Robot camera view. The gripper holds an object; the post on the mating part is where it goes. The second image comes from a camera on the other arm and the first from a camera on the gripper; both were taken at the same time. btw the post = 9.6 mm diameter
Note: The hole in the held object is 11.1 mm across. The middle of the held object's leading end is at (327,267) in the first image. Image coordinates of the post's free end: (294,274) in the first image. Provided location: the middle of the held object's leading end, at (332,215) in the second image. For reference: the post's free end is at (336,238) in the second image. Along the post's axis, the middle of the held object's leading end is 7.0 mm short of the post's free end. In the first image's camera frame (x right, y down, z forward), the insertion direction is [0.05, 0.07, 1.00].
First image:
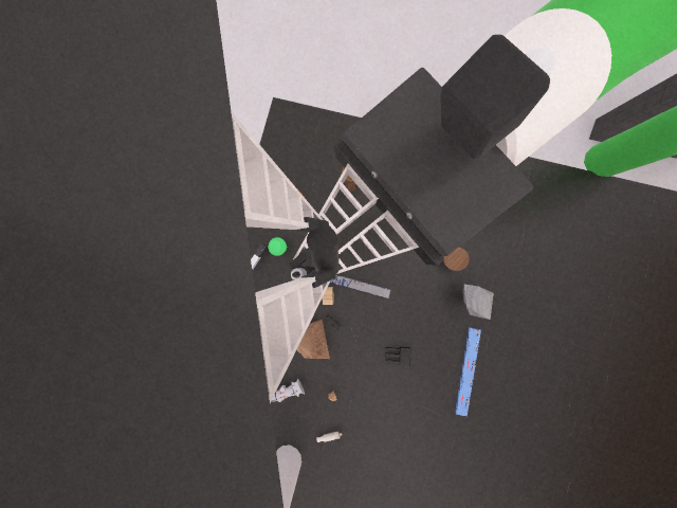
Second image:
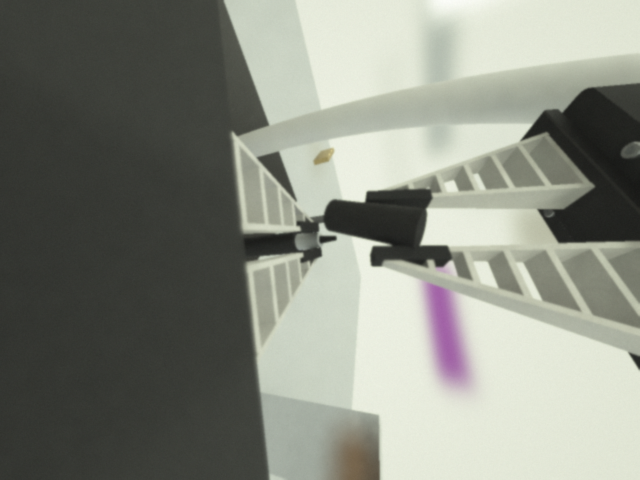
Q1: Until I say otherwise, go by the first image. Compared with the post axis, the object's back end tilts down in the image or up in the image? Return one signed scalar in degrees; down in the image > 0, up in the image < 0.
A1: -20.7
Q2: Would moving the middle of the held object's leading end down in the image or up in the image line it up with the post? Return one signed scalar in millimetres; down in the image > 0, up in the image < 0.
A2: 4.8
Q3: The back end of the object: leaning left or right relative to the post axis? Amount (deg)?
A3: Left, 1.6°
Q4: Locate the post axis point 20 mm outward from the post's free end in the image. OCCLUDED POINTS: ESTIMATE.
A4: (286,275)
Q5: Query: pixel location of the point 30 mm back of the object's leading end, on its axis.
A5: (323,245)
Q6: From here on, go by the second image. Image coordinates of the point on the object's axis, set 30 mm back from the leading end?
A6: (402,226)
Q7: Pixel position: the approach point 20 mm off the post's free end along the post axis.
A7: (373,234)
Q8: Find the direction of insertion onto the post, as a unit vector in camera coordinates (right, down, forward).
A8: [-0.89, 0.09, 0.45]
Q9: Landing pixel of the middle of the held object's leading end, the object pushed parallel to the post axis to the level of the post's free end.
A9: (318,217)
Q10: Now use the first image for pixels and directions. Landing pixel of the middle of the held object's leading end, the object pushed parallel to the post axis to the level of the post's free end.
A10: (328,267)
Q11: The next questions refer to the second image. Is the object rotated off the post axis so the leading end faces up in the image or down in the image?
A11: Up
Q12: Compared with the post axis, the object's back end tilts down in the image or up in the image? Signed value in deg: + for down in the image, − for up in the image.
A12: 16.4
